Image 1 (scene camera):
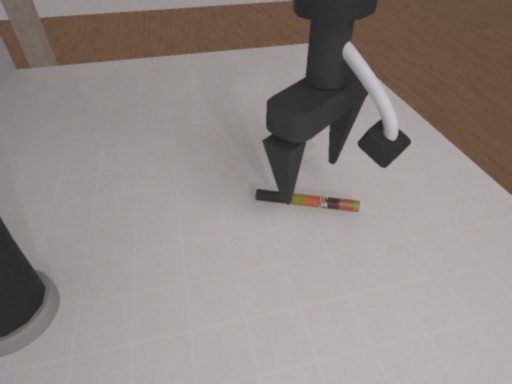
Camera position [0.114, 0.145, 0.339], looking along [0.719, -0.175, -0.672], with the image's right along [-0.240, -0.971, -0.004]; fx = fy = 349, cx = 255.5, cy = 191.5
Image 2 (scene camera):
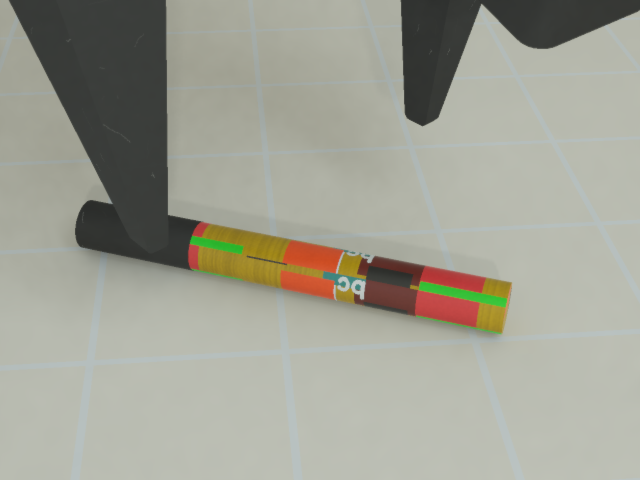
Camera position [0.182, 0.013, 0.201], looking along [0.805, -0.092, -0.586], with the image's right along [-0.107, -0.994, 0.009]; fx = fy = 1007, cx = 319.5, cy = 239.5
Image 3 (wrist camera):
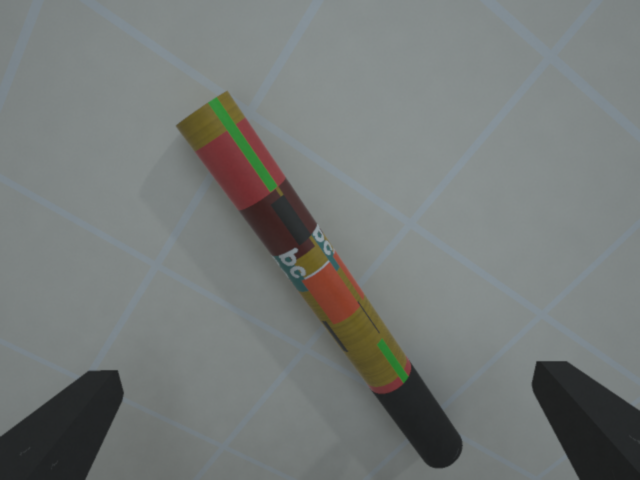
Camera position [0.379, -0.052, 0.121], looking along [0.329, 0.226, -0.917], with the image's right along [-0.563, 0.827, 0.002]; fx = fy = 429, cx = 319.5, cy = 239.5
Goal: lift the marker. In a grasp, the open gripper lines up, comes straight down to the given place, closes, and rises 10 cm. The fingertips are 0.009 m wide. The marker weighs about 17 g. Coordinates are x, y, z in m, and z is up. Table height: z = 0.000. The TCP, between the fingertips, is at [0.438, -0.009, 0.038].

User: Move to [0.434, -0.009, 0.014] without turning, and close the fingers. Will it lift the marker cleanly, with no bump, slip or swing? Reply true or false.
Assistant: false
